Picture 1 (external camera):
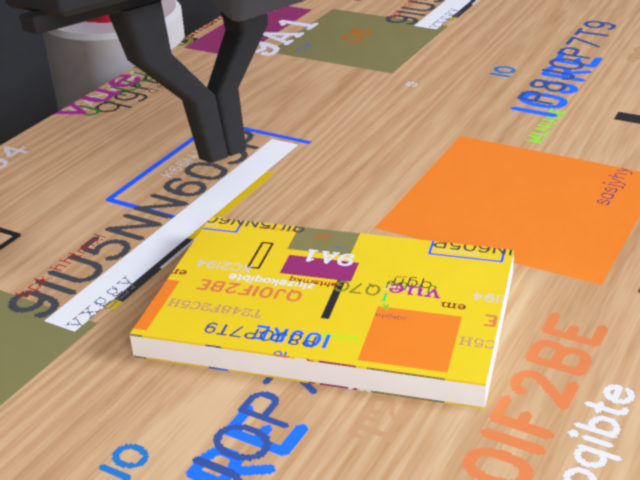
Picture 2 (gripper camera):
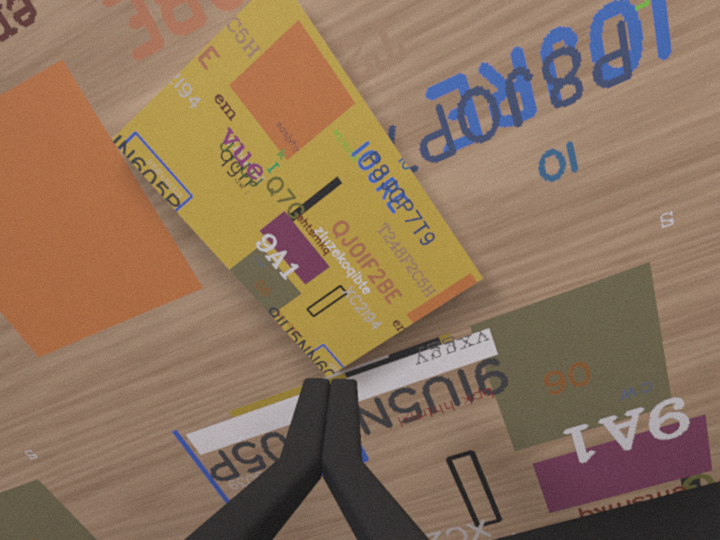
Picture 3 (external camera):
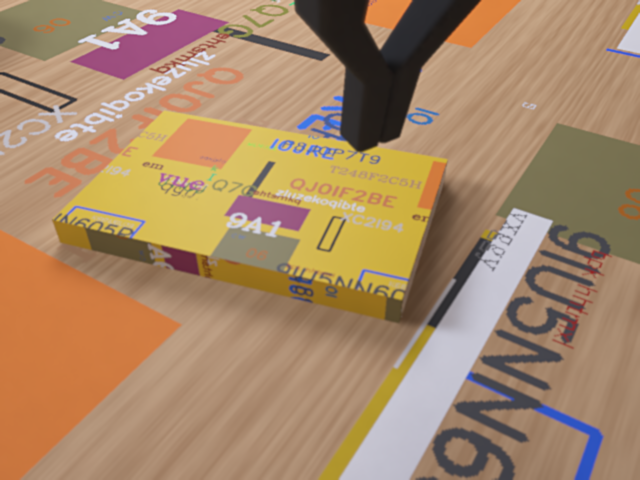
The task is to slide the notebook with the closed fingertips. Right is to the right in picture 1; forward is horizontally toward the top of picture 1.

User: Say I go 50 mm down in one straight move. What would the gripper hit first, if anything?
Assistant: The notebook
